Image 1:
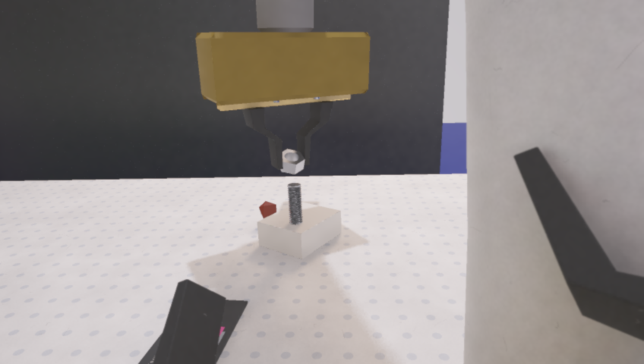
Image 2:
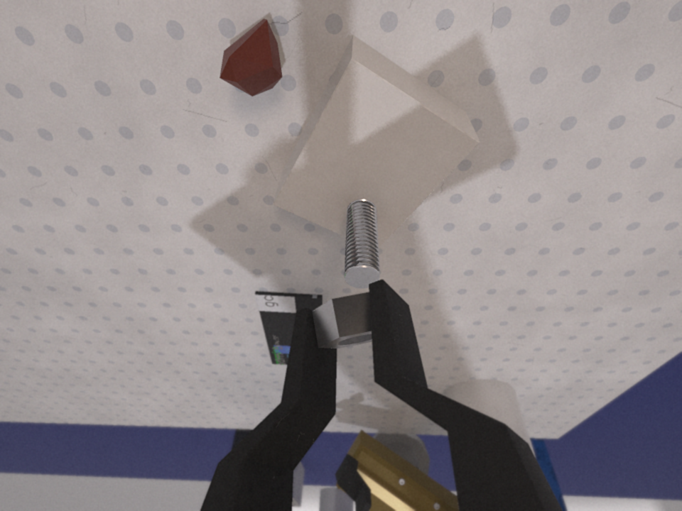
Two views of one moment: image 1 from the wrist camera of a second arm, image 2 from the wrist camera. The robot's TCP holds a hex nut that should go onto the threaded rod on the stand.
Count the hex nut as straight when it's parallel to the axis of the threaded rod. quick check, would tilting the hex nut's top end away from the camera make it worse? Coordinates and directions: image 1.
no

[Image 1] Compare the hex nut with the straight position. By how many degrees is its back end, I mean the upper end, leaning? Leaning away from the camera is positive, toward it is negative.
-23°

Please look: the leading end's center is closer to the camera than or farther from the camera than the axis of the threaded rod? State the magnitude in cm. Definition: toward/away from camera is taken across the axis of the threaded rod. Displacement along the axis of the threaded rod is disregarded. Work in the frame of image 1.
0.63 cm farther

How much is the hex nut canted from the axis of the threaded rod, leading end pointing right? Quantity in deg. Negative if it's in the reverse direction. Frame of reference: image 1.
-10

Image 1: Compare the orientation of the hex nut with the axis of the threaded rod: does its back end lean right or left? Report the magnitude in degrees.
10 degrees right

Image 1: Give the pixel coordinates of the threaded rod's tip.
[294, 184]

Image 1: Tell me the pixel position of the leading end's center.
[290, 166]

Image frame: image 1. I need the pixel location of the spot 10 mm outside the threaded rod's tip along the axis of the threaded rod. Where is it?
[293, 173]

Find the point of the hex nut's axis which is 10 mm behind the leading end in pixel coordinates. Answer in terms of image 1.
[291, 156]

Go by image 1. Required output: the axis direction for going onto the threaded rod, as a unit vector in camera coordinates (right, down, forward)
[0.03, 0.96, 0.29]

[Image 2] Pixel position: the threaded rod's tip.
[362, 278]

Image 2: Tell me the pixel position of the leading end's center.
[350, 303]

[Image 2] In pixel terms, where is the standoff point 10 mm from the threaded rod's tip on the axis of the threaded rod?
[362, 303]

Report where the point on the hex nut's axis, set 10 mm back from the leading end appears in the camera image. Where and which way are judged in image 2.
[358, 338]

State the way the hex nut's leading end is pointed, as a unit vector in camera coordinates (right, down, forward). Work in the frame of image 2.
[-0.19, -0.90, 0.38]

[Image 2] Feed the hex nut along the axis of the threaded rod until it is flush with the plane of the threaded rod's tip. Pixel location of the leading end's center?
[351, 266]

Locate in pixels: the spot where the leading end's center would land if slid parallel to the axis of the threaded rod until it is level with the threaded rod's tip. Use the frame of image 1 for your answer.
[291, 182]

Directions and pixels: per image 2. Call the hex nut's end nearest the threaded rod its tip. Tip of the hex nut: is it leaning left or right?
Left.

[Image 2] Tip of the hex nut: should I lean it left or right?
Right.

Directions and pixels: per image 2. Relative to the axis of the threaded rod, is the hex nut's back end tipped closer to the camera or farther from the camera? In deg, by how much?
21 degrees farther

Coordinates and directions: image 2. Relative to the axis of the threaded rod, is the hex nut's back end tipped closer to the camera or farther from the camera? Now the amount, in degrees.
21 degrees farther
